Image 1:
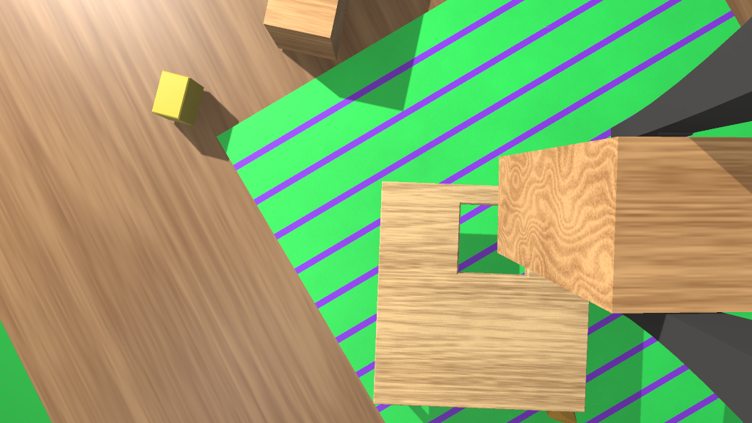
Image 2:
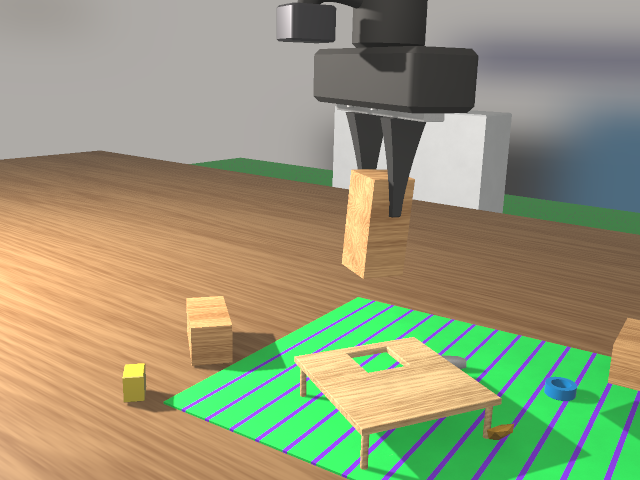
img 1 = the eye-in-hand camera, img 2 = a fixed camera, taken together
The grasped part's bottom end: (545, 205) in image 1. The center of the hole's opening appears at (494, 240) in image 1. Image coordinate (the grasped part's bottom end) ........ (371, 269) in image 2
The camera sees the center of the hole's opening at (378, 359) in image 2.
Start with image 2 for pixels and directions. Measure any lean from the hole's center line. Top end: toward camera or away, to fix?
away

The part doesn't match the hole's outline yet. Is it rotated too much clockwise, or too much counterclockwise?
It's rotated too much counterclockwise.

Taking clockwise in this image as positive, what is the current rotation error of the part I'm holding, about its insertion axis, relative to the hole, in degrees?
-2°

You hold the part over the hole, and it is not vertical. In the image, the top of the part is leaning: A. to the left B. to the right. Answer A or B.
B

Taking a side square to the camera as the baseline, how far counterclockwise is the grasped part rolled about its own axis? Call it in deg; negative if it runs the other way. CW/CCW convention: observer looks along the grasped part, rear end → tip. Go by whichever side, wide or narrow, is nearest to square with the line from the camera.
32

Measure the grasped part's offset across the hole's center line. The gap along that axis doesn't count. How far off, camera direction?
15 mm too far from the camera.

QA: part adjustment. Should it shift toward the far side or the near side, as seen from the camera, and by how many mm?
Near side, 15 mm

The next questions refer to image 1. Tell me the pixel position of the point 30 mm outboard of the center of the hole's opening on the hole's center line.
(511, 244)

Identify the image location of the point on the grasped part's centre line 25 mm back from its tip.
(578, 209)

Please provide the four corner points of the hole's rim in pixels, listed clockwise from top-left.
(461, 204), (530, 206), (527, 275), (458, 273)

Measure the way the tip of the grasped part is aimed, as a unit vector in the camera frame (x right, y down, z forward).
[-0.04, -0.06, 1.00]

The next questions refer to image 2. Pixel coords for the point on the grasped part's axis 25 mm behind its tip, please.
(375, 238)

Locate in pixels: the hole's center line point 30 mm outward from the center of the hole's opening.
(379, 322)

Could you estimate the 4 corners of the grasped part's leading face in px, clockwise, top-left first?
(341, 263), (379, 260), (402, 275), (363, 279)

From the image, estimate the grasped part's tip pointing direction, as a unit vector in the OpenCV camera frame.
[-0.09, 0.96, 0.28]

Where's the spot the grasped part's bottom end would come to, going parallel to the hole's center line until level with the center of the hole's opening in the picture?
(367, 350)

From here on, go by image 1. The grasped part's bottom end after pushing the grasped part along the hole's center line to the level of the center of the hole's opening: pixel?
(496, 206)
